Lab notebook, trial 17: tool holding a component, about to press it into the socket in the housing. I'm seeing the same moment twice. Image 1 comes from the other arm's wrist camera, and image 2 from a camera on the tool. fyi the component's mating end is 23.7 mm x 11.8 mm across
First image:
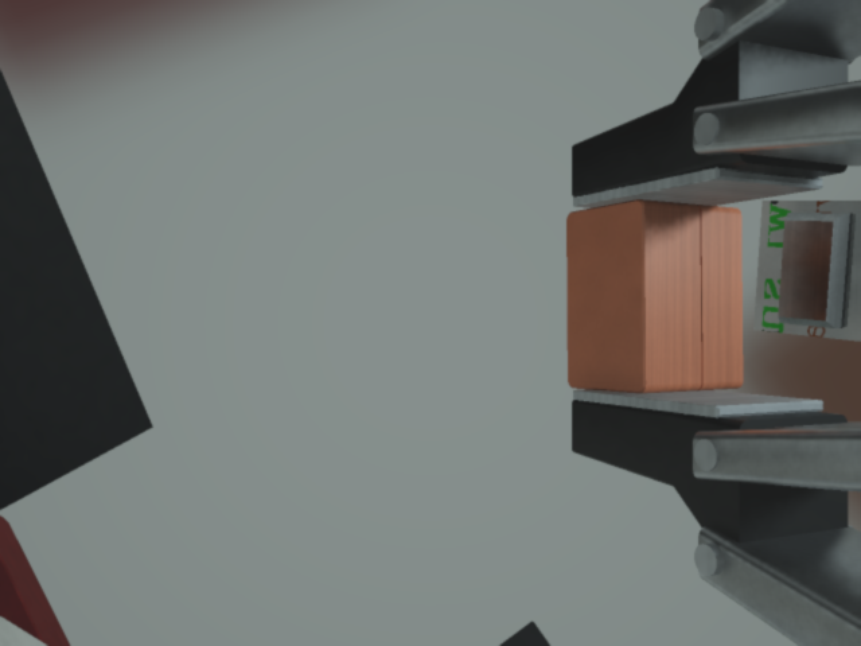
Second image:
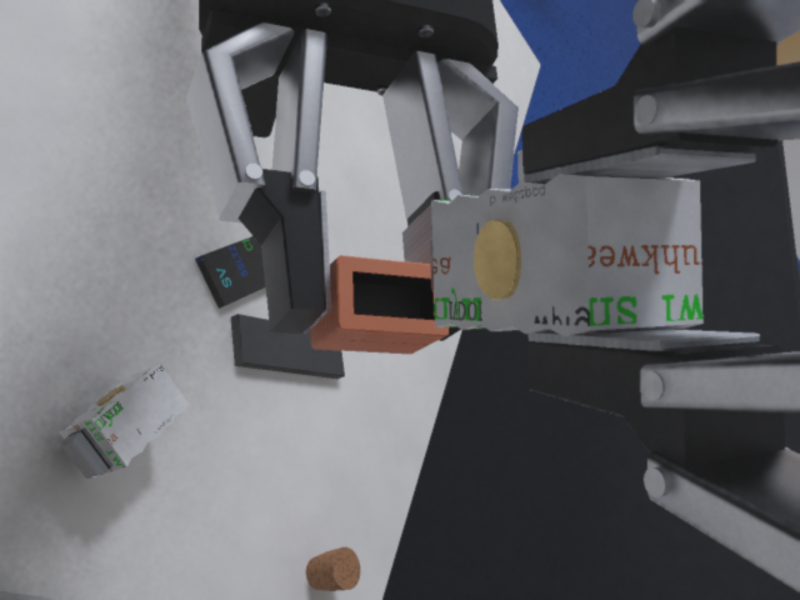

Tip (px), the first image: (805, 270)
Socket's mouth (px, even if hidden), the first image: (700, 299)
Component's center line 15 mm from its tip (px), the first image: (833, 268)
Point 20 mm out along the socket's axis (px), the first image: (772, 301)
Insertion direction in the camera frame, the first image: [-0.87, 0.00, -0.49]
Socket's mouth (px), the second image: (394, 296)
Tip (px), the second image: (466, 264)
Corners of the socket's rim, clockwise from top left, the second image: (352, 271), (432, 278), (434, 320), (353, 314)
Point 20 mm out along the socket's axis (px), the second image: (425, 274)
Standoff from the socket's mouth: 30.1 mm
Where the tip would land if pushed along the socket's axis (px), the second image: (415, 297)
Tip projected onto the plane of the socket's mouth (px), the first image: (699, 265)

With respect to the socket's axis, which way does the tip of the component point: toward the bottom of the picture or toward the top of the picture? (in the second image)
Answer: Up

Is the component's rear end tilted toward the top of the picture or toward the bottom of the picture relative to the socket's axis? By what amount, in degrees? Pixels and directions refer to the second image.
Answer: 15 degrees down

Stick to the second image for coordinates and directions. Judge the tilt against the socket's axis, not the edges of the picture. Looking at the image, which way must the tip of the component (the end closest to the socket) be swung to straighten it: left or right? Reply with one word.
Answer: right

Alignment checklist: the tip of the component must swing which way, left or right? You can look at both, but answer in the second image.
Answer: right

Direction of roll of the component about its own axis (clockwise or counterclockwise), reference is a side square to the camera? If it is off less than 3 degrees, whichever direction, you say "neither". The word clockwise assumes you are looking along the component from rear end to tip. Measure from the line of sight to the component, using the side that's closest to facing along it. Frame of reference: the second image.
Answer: neither

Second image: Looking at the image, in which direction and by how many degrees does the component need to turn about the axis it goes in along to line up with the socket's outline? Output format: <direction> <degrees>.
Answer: clockwise 7

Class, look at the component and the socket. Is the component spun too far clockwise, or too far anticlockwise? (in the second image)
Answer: anticlockwise

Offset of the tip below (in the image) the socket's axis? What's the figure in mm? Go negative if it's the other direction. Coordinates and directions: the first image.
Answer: -6.6

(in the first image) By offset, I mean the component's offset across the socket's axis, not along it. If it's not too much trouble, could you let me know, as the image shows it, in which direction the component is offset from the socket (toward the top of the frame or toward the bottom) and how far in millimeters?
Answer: Toward the top of the frame, 6.6 mm
